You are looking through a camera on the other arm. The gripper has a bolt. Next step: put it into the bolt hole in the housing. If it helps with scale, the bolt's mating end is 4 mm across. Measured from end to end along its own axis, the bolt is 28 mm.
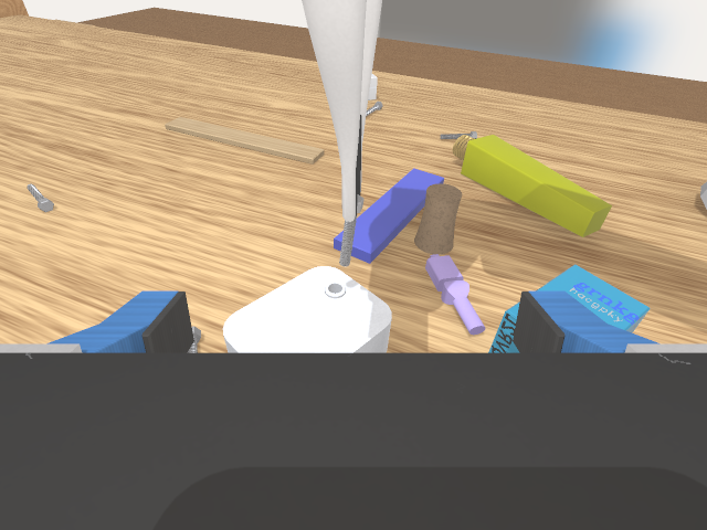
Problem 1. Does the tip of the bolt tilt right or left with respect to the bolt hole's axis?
left

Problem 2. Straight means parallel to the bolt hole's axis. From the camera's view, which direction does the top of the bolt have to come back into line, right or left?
Left

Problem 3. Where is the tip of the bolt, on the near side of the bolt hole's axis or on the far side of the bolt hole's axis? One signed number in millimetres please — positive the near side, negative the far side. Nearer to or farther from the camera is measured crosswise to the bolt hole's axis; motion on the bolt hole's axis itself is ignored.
-0.7

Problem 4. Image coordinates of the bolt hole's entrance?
(335, 288)

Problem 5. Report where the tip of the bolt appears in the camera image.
(344, 263)

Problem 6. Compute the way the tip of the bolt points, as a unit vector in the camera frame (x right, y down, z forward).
[-0.12, 0.75, 0.65]

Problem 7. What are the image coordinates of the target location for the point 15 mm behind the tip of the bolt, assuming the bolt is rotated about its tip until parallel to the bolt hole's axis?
(345, 230)

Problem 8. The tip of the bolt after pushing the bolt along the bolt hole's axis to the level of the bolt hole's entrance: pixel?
(343, 287)
